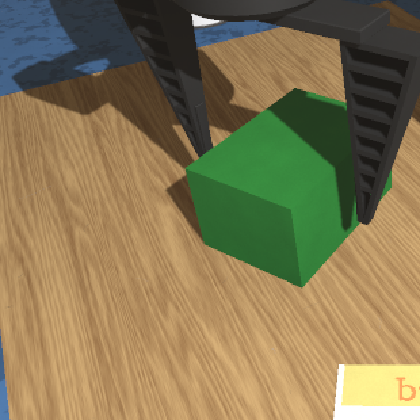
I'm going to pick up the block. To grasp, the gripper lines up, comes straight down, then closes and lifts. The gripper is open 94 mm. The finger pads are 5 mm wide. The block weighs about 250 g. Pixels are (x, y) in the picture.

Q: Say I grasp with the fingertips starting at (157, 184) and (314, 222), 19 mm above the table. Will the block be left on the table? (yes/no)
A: yes
